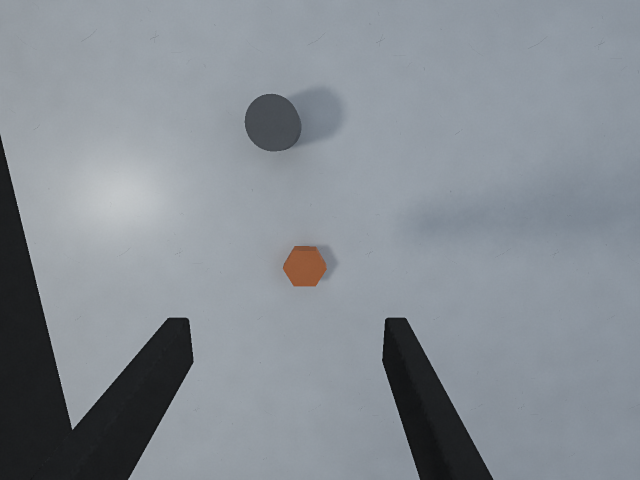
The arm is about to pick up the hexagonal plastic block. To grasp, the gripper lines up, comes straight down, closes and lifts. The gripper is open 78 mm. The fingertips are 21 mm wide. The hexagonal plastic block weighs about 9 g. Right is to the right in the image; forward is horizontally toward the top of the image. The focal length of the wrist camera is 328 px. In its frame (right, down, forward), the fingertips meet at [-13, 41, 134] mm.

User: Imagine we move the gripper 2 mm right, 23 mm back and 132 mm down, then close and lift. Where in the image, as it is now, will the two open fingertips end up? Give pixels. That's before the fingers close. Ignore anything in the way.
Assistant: [255, 273] and [351, 273]

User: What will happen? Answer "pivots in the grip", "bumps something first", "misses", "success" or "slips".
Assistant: success
